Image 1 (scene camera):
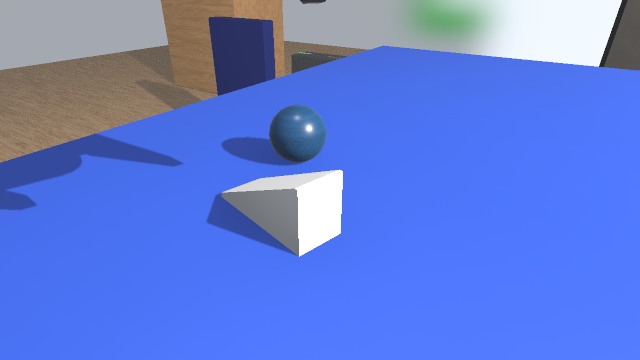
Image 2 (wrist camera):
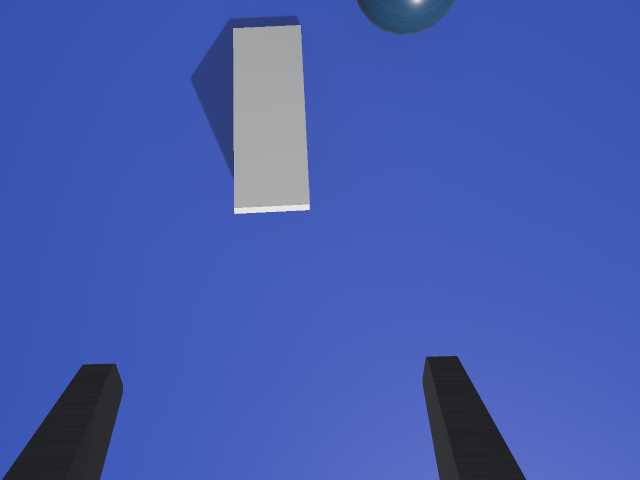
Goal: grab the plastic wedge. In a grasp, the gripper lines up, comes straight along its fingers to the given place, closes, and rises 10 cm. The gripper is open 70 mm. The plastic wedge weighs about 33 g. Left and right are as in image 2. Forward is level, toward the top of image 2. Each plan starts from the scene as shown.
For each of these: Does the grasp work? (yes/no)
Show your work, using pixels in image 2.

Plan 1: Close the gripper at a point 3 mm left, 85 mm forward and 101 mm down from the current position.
Open fingertips: (191, 71) and (371, 68)
Their height above the table: 7 mm
Way in: clear.
The fingers overlap it by 13 mm from their tips.
Width at the pads: 26 mm
Once gripped, the pads press on it head-on.
Weight: about 33 g
Center of mass: (272, 142)
The pads can hold that.
Answer: yes

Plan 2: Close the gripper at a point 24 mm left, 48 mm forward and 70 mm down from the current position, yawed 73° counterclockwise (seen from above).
Open fingertips: (190, 262) and (241, 63)
Their height above the table: 39 mm
Way in: clear.
Between the pads: nothing. They close 5 mm to the side of it.
Answer: no

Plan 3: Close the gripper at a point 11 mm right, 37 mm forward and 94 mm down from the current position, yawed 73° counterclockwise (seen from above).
Open fingertips: (293, 278) and (341, 103)
Their height above the table: 14 mm
Way in: clear.
The fingers overlap it by 5 mm from their tips.
They meet a corner or a slope.
That's too steep for friction to hold.
Answer: no

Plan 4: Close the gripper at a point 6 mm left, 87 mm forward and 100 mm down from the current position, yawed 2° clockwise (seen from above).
Open fingertips: (180, 61) and (362, 65)
Their height above the table: 9 mm
Way in: clear.
The fingers overlap it by 9 mm from their tips.
Width at the pads: 26 mm
Once gripped, the pads press on it head-on.
Weight: about 33 g
Center of mass: (272, 142)
The pads can hold that.
Answer: yes

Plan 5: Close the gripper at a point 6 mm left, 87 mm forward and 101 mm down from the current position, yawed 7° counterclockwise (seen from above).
Open fingertips: (184, 75) and (362, 49)
Their height above the table: 8 mm
Way in: clear.
The fingers overlap it by 11 mm from their tips.
Width at the pads: 27 mm
Once gripped, the pads press on it about 10° from head-on.
Weight: about 33 g
Center of mass: (272, 142)
The pads can hold that.
Answer: yes

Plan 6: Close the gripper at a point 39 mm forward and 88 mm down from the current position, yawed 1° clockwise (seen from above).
Open fingertips: (194, 189) and (380, 188)
Their height above the table: 21 mm
Way in: clear.
The fingers overlap it by 16 mm from their tips.
Width at the pads: 27 mm
Once gripped, the pads press on it head-on.
Weight: about 33 g
Center of mass: (272, 142)
The pads can hold that.
Answer: yes
